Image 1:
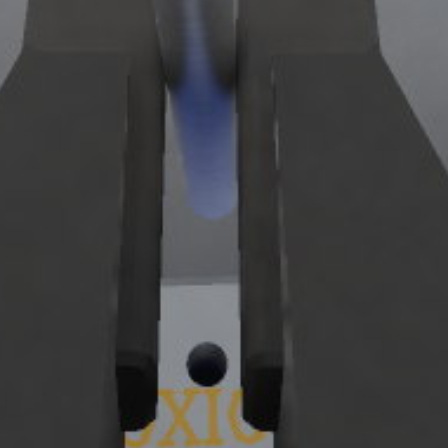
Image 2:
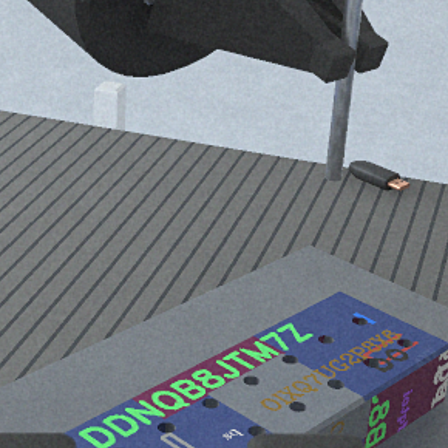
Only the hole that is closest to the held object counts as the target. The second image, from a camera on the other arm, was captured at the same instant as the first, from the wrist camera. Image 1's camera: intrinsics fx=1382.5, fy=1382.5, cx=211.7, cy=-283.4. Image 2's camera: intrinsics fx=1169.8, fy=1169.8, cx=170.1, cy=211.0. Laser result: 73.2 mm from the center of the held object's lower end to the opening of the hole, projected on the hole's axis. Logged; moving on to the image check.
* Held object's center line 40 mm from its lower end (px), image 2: [350, 27]
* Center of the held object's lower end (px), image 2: [333, 178]
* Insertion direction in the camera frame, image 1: [-0.01, 0.54, 0.84]

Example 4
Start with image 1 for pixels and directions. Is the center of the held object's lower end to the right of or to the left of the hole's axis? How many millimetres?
Right, 0.1 mm
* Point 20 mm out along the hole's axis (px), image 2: [304, 347]
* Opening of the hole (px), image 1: [207, 364]
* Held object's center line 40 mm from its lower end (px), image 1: [196, 31]

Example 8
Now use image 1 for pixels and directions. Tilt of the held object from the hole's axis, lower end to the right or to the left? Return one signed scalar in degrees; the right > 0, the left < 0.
1.8

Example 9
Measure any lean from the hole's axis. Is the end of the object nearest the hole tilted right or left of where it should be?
right
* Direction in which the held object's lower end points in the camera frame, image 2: [-0.05, 0.92, 0.39]
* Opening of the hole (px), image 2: [297, 406]
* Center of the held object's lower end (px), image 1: [212, 191]
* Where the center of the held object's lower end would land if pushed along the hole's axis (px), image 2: [306, 412]
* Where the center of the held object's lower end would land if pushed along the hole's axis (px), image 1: [207, 336]

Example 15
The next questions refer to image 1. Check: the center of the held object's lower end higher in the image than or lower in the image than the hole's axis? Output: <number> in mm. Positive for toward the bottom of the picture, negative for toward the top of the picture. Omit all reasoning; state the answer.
-3.2

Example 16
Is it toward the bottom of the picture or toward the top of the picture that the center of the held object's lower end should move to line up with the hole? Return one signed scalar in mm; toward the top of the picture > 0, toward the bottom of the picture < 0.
-3.2

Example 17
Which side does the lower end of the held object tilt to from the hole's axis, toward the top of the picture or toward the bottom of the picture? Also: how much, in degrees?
Up, 1.2 degrees

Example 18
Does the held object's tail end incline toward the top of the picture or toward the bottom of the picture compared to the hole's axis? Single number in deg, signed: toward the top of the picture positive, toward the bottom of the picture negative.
-1.2

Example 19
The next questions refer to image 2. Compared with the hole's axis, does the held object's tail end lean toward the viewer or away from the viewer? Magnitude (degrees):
Away, 2.2 degrees

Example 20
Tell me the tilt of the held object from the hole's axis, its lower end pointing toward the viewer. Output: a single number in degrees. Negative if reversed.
2.2
